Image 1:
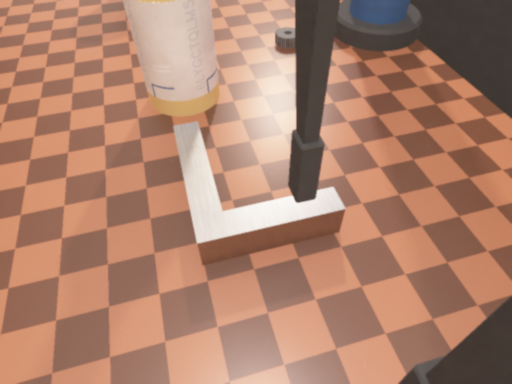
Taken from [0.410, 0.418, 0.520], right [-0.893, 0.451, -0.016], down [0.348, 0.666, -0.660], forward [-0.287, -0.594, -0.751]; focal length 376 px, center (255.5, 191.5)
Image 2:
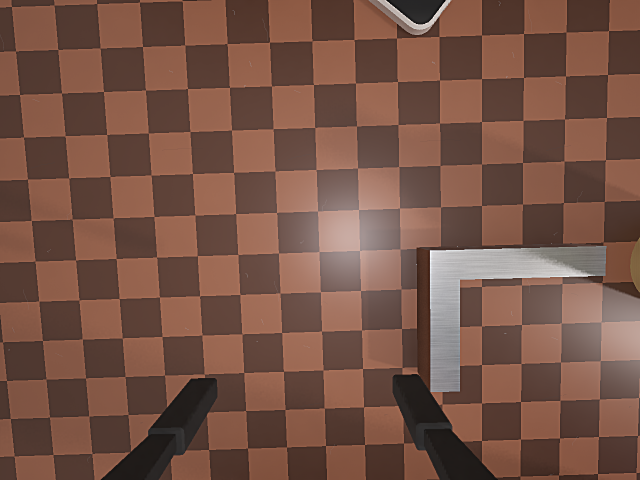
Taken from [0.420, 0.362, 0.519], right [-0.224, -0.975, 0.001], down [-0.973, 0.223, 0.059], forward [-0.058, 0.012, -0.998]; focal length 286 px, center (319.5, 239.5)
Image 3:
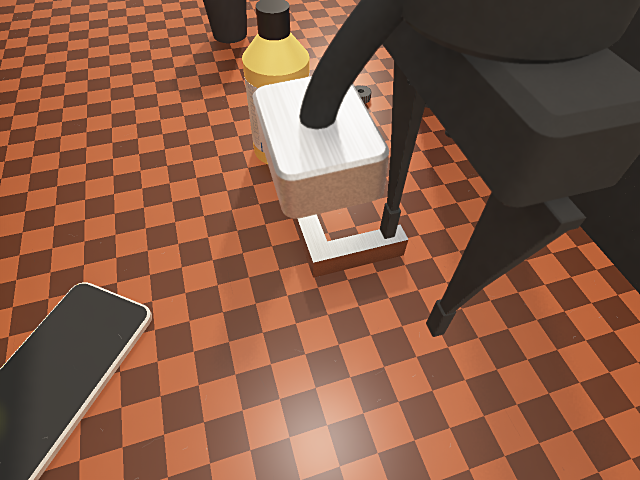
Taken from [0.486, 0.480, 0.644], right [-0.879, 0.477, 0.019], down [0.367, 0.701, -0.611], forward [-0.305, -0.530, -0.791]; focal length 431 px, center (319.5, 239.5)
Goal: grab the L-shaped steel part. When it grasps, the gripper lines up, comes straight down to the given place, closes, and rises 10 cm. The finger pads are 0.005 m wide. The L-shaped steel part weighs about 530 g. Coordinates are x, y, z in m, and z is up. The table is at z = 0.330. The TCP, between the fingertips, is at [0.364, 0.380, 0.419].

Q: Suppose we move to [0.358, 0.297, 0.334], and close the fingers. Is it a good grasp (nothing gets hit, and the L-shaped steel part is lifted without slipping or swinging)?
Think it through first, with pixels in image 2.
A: Open fingertips: [389, 292] and [485, 291]
Their height above the table: 0.004 m
Way in: clear.
The fingers overlap it by 0.019 m from their tips.
Width at the pads: 0.017 m
Once gripped, the pads press on it head-on.
Weight: about 530 g
Center of mass: [477, 288], 0.027 m horizontally from the middle of where it's gripped
The pads can hold that.
Answer: Yes.

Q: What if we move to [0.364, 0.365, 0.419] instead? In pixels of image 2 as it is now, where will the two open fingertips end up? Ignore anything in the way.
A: [259, 378] and [433, 375]

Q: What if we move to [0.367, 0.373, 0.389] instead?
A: [254, 340] and [389, 337]
